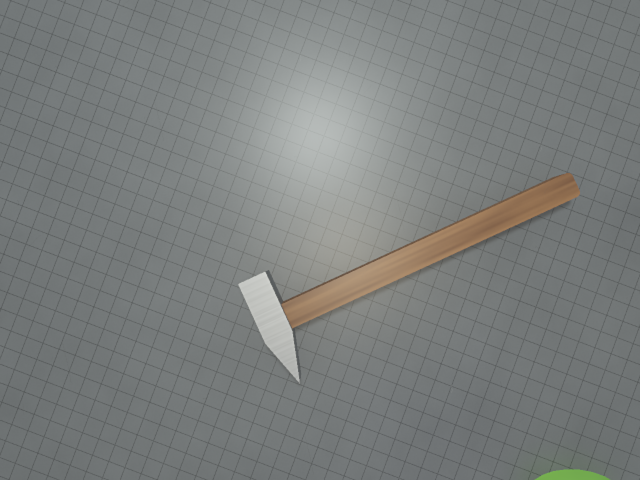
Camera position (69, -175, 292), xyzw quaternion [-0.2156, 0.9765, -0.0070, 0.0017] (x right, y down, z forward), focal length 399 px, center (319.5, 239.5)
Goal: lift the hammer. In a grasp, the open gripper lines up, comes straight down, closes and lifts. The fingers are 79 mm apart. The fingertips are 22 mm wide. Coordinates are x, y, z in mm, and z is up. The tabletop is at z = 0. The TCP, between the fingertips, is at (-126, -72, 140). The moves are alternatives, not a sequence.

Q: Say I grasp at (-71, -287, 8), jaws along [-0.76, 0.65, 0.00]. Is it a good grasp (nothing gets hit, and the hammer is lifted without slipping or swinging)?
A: No

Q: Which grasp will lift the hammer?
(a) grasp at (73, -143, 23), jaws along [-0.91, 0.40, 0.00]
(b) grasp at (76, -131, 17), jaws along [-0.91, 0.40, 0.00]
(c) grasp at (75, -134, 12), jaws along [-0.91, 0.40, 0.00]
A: (c)

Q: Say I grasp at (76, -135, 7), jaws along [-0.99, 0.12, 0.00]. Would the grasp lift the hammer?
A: Yes
